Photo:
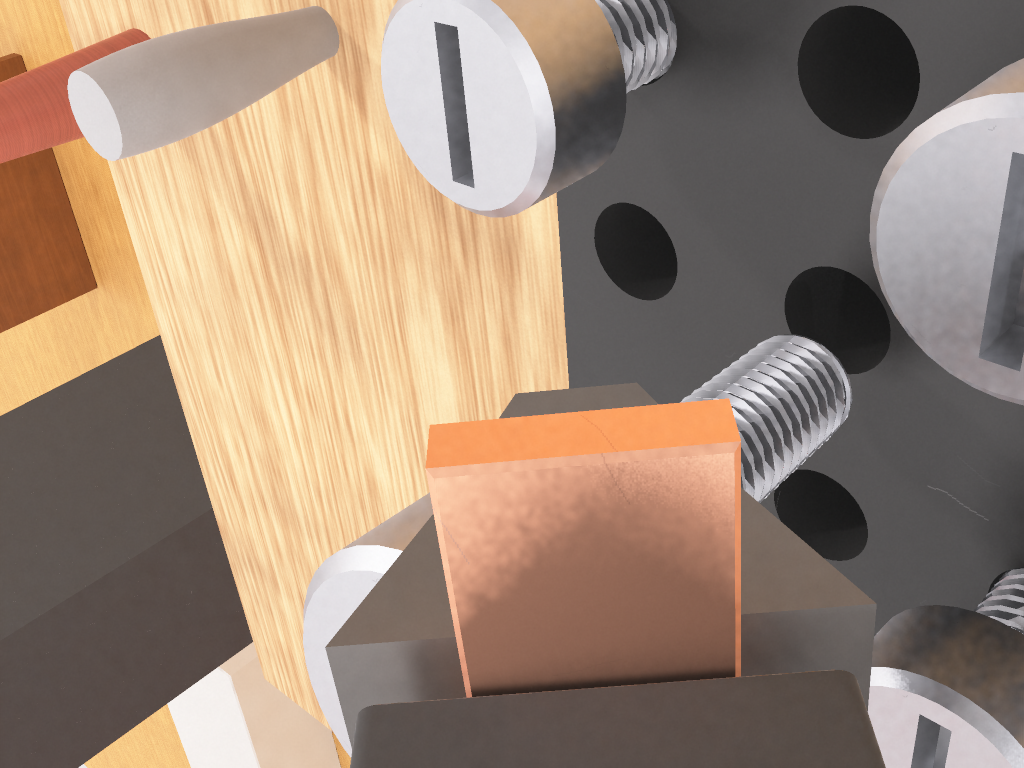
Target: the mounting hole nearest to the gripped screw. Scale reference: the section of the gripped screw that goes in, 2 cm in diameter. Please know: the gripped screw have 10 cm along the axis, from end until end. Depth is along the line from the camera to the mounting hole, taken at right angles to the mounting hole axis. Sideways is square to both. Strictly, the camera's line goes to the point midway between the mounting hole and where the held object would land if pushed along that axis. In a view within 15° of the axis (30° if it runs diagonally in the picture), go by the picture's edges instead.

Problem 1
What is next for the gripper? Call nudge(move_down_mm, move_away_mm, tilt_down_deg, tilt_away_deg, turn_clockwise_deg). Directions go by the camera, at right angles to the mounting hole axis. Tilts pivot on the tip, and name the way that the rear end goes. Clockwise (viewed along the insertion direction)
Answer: nudge(-4.6, -4.6, 0, 11, 0)
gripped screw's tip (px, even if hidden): (799, 386)
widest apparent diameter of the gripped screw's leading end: 107 px
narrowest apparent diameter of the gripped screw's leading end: 89 px
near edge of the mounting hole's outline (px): (872, 290)
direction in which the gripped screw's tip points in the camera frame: [0.60, -0.36, 0.71]
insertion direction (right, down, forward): [0.68, -0.46, 0.57]
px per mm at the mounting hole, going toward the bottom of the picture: 5.8
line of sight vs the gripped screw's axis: 33°
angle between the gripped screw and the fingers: 38°
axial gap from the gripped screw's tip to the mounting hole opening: 12.5 mm
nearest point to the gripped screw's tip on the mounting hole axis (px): (796, 352)
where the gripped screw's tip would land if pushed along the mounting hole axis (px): (837, 353)
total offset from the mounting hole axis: 6.5 mm
